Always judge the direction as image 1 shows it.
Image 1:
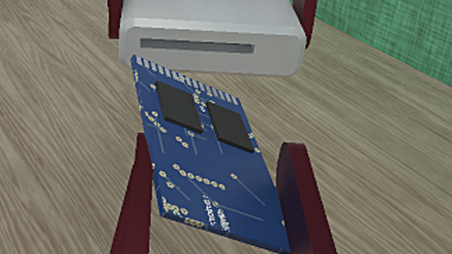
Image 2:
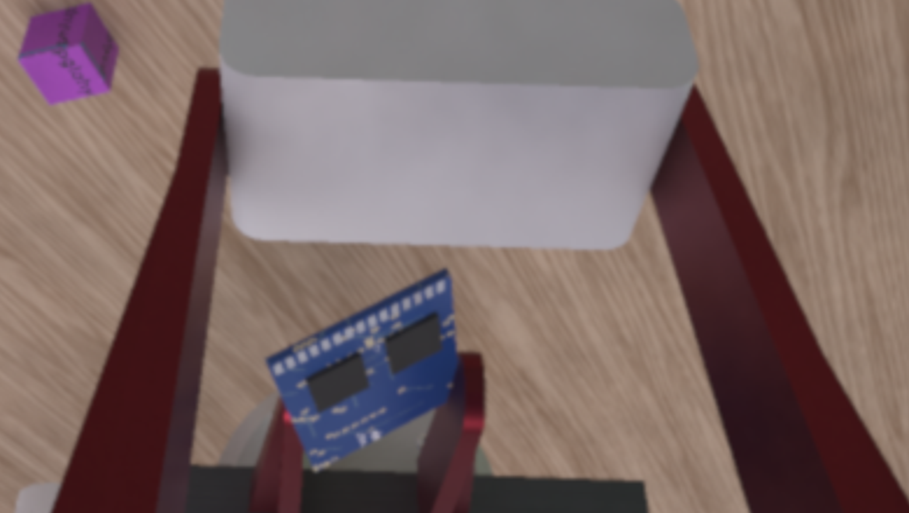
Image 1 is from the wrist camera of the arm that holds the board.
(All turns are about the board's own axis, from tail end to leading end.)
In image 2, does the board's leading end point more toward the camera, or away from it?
toward

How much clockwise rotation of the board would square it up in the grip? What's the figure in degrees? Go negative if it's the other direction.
-27
